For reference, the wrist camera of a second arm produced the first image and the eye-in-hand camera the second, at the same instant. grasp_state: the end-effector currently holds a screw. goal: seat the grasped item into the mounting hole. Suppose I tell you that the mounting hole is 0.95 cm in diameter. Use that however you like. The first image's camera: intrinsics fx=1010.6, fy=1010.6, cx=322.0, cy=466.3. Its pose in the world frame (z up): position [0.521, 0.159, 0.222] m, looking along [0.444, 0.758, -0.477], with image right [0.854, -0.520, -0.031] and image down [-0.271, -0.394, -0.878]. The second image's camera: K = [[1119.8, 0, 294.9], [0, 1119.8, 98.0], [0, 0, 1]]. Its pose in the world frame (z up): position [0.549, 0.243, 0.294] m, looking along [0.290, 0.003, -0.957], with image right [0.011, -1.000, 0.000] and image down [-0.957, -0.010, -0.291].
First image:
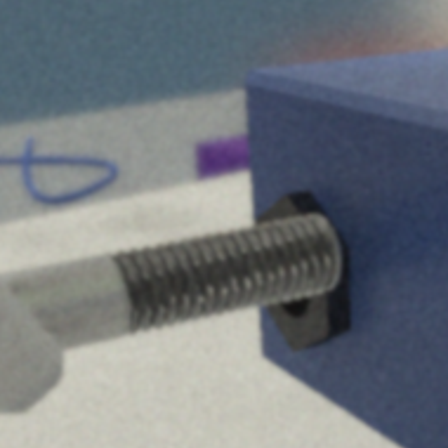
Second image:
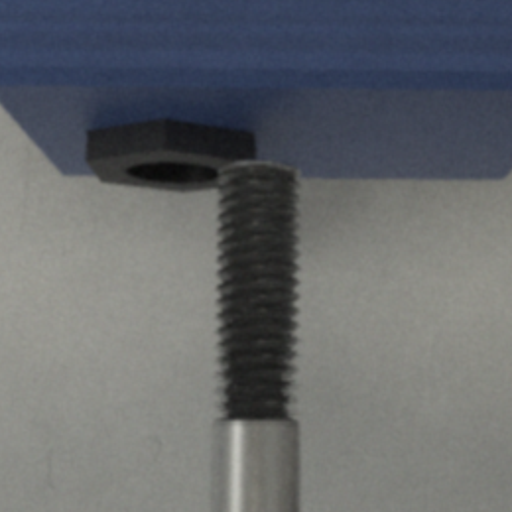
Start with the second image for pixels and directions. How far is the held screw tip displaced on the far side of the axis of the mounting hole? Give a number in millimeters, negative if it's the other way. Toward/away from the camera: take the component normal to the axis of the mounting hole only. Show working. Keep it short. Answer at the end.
The second image: tip at (259, 168), mounting hole at (174, 173)
The first image: tip at (322, 252), mounting hole at (289, 276)
Let g be the gap along the axis, d the offset away from the second image's camera, and s the offset to the right in the second image
s ≈ 8.1 mm
In the second image it looks -0.7 mm out along the axis: 0.97 g + 0.22 d - 0.01 s = -0.7
In the first image it looks -1.6 mm across the axis (down is positive): 0.91 d + 0.41 s = -1.6
Solving: g = 0.6 mm, d = -5.4 mm
Answer: -5.4
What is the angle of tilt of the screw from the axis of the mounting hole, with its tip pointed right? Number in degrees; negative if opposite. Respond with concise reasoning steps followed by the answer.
Tip at (259, 168)
20 mm back along its center line: (256, 389)
If it were straight, that would be at (254, 389)
The difference has a component of 1.6 px right
At about 11.33 px/mm, that's 1.6 / 11.33 = 0.1 mm
Its tail end leans asin(0.1 / 20) = 0° that way
Answer: 0
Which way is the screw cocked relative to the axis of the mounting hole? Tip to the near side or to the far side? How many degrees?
0°
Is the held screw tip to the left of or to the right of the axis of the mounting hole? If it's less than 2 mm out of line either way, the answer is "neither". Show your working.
Tip at (259, 168), mounting hole at (174, 173)
Gap along the axis ≈ 0.6 mm
Pushed straight in, it lands at (259, 162)
Its miss has a component of 85.1 px right
Scale that way ≈ 10.48 px/mm
Offset = 85.1 / 10.48 = 8.1 mm
Answer: right
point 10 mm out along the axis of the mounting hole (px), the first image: (208, 293)
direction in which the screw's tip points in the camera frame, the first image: [0.85, -0.27, 0.45]
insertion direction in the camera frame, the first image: [0.85, -0.27, 0.44]
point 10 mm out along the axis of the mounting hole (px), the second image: (169, 275)
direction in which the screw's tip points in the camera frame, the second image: [0.00, -0.96, 0.29]
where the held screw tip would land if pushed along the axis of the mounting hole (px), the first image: (328, 251)
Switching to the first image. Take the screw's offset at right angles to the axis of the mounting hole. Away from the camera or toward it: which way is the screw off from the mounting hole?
toward
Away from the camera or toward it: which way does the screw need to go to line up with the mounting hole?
away
